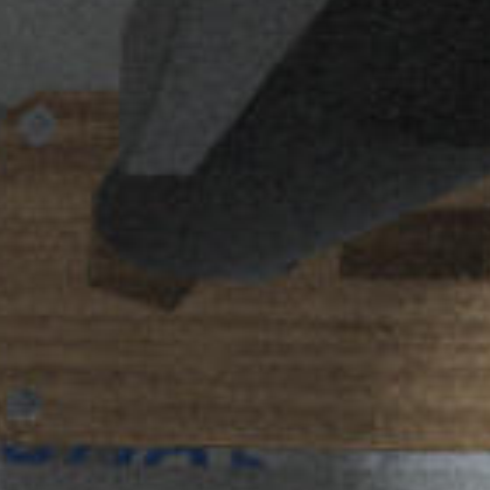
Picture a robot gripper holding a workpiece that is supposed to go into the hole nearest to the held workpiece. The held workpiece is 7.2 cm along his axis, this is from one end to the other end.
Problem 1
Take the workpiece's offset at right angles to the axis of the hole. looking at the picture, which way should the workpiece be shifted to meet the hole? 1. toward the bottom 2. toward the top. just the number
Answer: 2
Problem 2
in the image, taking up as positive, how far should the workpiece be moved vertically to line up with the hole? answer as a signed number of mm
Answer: +2 mm
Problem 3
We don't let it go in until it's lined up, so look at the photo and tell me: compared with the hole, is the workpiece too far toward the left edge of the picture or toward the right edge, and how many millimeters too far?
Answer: Toward the left edge, 1 mm
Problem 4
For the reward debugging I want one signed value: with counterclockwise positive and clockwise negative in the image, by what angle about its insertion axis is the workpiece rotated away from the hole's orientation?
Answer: 12°
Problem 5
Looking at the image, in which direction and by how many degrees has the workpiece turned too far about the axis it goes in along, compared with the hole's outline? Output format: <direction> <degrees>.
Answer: counterclockwise 12
